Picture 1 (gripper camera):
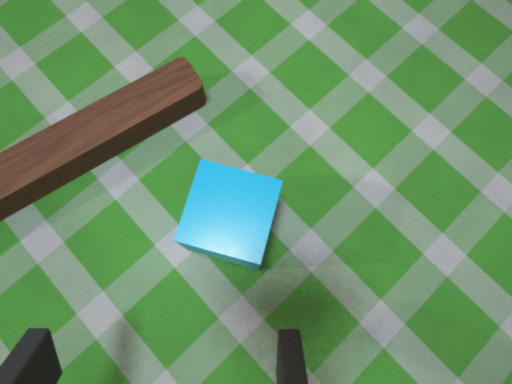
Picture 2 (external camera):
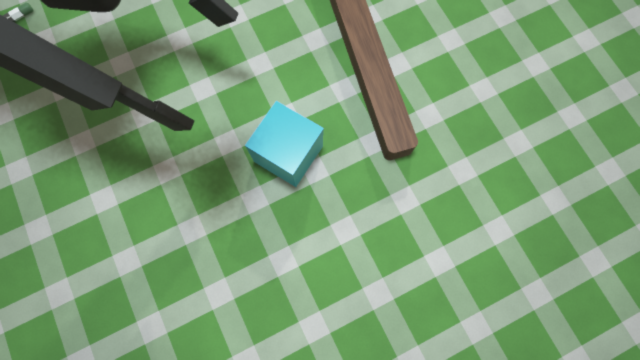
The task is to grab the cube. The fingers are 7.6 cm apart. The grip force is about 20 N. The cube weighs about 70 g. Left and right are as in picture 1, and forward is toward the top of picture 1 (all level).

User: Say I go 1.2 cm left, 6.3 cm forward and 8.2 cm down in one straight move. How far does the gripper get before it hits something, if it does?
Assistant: About 4.9 cm
